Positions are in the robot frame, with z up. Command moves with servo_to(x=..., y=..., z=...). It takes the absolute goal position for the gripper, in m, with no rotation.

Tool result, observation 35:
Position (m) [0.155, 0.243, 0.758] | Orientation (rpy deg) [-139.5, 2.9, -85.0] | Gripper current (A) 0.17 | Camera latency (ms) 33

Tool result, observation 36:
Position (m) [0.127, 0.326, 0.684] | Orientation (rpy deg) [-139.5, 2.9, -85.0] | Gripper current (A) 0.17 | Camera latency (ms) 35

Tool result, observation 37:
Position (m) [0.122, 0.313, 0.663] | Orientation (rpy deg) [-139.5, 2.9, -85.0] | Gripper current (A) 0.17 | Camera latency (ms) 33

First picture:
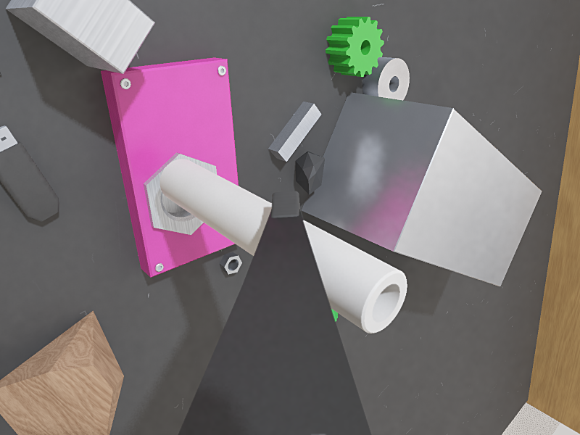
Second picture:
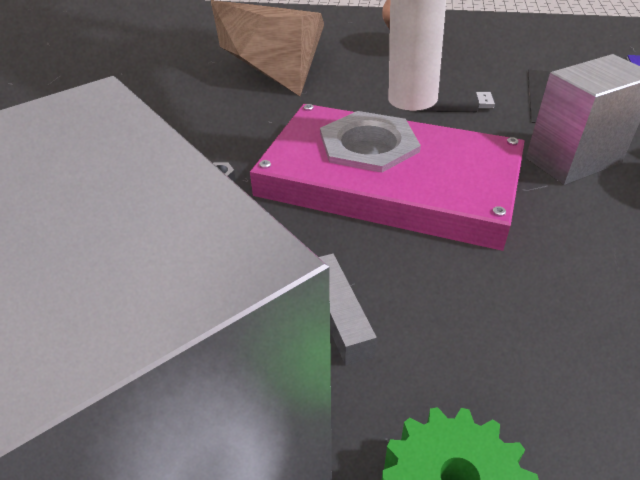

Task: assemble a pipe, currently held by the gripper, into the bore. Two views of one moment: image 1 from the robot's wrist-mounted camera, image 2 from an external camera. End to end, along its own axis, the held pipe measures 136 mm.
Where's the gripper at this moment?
[0.122, 0.313, 0.663]

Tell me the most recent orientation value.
[-139.5, 2.9, -85.0]

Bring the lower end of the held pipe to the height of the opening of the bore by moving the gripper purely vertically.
servo_to(x=0.122, y=0.313, z=0.645)

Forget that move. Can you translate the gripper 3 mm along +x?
servo_to(x=0.125, y=0.313, z=0.663)
